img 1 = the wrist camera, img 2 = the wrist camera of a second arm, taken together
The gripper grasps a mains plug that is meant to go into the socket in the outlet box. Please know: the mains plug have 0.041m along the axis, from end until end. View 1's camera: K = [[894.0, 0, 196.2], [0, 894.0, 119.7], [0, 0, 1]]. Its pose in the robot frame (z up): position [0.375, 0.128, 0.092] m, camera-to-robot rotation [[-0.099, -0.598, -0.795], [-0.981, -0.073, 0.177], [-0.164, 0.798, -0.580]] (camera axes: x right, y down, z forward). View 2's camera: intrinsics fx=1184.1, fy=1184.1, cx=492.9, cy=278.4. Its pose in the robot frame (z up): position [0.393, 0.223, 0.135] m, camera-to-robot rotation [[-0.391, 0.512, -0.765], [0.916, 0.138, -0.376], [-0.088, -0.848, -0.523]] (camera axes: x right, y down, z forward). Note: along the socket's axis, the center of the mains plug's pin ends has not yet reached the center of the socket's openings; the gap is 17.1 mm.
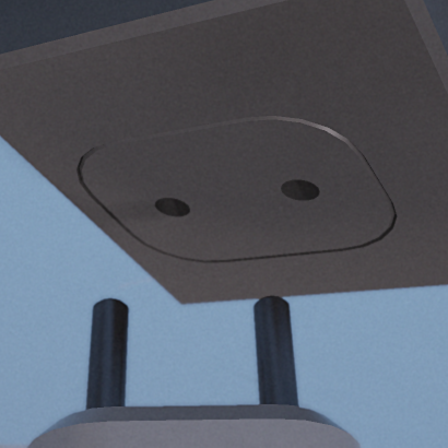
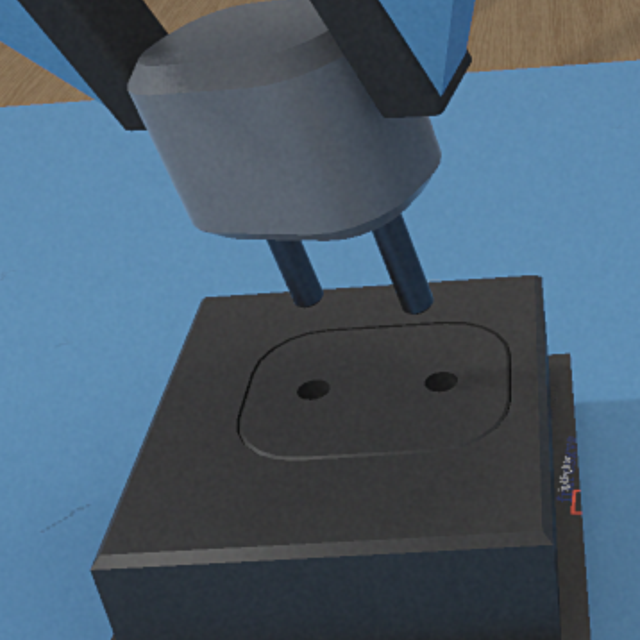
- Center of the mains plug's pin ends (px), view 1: (191, 303)
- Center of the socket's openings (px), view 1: (234, 199)
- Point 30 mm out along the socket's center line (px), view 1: (196, 424)
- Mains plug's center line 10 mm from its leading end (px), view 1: (192, 383)
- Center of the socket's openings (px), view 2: (377, 385)
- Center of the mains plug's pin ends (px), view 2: (363, 304)
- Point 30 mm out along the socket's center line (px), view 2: (346, 207)
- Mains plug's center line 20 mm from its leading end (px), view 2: (311, 177)
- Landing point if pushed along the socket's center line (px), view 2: (380, 403)
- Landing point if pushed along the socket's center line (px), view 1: (213, 182)

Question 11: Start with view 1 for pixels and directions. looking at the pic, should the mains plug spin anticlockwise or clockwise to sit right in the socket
anticlockwise

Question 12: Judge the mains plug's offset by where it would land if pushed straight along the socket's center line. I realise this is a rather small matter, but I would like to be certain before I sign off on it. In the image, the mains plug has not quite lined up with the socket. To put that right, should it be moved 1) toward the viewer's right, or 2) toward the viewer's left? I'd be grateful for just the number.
1

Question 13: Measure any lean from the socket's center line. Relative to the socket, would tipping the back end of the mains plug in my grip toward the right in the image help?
No

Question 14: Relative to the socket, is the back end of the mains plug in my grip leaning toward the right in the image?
Yes

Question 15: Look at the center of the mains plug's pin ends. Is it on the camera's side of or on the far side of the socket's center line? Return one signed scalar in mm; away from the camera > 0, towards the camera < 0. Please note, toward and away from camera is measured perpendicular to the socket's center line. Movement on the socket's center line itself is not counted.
-3.2

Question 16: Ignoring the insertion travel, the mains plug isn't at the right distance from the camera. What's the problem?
It's too close to the camera.

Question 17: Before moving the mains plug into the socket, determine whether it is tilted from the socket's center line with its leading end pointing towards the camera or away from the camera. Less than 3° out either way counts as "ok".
Away

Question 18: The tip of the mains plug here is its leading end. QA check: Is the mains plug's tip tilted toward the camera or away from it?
The tip is tilted 6° away from the camera.
